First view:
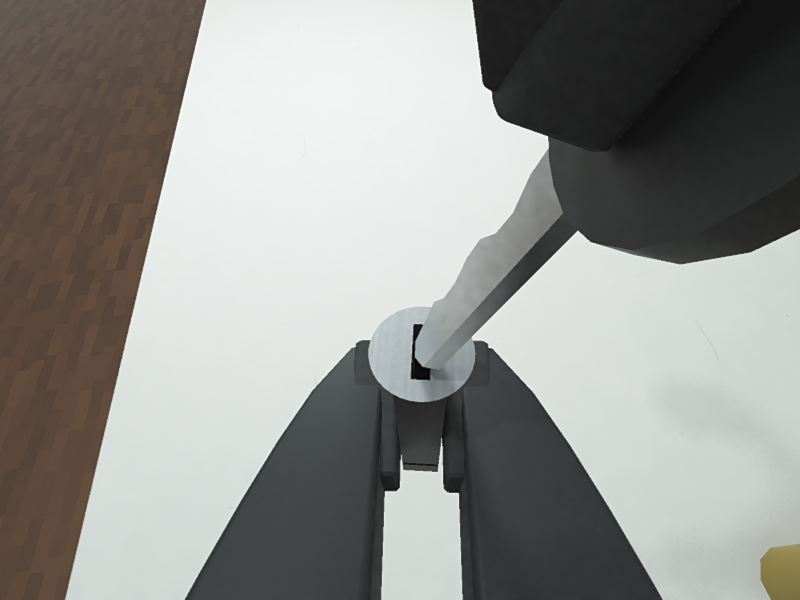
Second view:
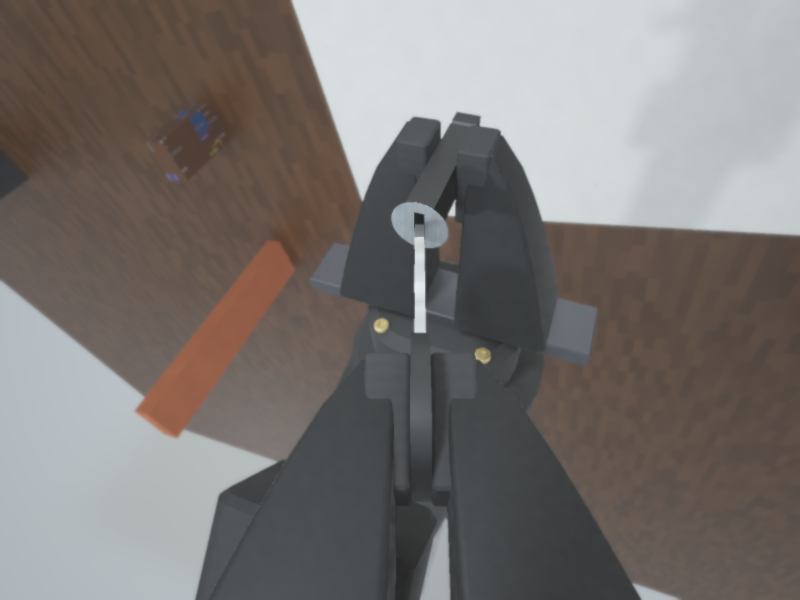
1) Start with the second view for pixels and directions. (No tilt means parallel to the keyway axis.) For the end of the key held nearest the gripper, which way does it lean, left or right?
right

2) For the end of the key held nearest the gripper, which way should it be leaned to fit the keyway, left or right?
left

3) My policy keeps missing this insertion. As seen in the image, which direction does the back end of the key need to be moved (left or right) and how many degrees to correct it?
Left, 20 degrees

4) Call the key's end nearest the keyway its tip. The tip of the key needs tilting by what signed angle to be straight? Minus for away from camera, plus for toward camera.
+7°

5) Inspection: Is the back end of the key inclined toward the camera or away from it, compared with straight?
The back end is inclined 7° toward the camera.

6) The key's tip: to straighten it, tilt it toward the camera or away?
Toward, by 7°.
